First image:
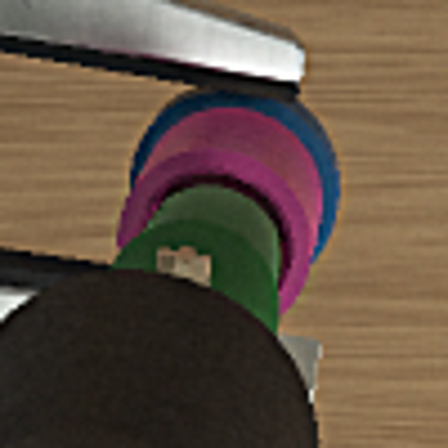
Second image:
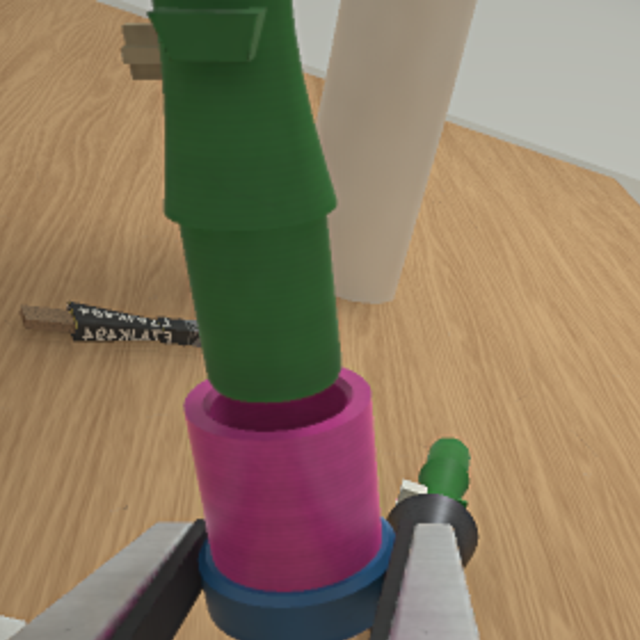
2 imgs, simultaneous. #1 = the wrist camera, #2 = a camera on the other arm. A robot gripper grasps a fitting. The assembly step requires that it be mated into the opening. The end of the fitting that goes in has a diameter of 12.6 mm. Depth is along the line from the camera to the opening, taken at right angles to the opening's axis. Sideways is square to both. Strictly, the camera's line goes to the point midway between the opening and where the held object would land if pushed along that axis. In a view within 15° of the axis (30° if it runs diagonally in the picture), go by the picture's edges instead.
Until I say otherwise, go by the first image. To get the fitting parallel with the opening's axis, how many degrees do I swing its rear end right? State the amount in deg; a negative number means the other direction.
0
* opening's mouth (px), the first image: (215, 245)
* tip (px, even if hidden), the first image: (212, 252)
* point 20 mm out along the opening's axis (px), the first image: (189, 314)
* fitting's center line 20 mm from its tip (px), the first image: (186, 321)
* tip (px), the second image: (276, 375)
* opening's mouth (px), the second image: (278, 397)
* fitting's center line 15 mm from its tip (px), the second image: (253, 215)
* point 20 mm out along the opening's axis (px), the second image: (250, 183)
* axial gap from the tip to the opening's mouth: 2.3 mm
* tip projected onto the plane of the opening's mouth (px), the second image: (279, 397)
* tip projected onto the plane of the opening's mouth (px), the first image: (215, 245)
